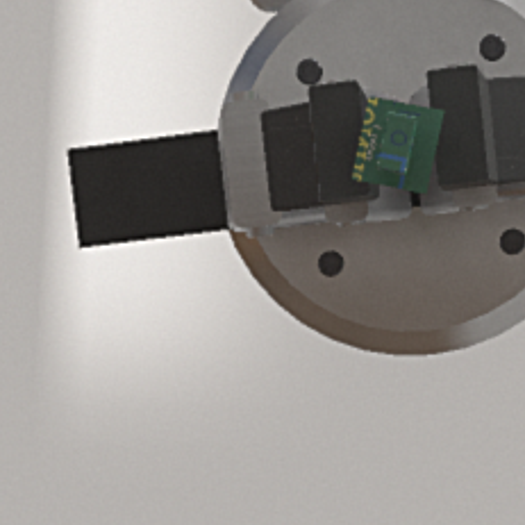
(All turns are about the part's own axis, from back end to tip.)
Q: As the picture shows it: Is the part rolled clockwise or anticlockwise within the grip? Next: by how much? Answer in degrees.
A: Clockwise, 18°
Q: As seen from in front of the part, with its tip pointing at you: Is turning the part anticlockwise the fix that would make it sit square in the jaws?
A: Yes
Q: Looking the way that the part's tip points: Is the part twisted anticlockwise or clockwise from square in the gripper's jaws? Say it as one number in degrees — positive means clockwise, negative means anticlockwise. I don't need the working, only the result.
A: -18
